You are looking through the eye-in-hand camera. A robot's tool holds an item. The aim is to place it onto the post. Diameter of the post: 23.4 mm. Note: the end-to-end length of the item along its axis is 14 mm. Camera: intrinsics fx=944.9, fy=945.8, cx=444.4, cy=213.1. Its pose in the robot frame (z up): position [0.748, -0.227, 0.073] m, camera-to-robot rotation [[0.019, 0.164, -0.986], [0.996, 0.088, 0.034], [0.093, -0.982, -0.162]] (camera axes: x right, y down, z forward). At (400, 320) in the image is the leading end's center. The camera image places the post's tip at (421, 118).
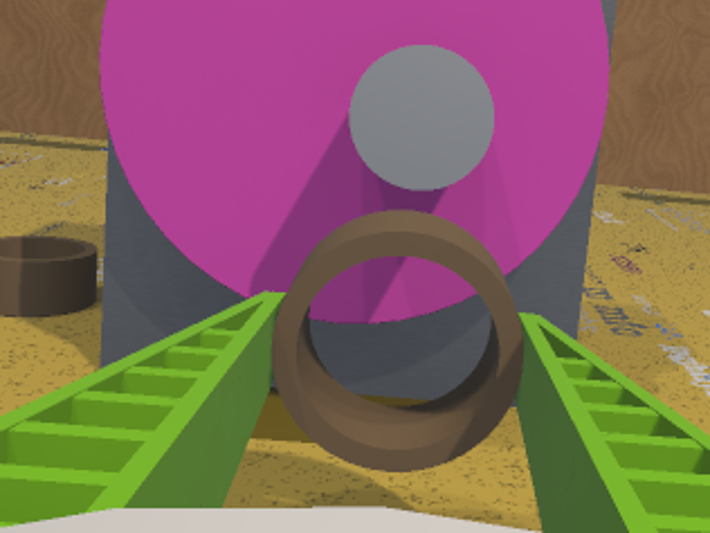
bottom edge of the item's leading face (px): (401, 426)
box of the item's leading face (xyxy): [287, 209, 512, 426]
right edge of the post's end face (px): (494, 118)
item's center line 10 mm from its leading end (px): (398, 343)
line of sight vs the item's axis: 17 deg
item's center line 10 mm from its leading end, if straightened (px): (398, 341)
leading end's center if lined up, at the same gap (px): (421, 131)
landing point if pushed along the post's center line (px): (404, 277)
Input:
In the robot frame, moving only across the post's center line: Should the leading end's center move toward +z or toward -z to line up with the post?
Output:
+z
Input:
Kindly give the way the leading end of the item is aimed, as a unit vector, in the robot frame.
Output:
[-1.00, -0.01, 0.02]
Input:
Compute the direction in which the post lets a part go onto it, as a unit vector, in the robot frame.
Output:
[-1.00, 0.00, 0.00]
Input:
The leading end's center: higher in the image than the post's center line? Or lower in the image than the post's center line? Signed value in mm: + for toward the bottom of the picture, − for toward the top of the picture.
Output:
+26.2
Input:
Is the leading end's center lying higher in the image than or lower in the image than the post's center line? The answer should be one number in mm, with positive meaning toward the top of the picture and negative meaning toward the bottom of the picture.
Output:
-26.2
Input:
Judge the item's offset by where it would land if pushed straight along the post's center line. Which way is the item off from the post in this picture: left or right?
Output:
left
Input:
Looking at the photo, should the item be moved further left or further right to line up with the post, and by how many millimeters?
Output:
Further right, 3.0 mm
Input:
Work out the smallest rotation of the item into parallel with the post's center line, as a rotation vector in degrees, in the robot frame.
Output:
[0, -1, 0]
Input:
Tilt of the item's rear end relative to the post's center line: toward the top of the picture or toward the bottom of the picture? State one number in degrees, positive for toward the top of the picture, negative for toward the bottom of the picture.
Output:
-1
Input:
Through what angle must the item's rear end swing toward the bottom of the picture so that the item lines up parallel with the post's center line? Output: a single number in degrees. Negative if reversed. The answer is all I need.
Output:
-1
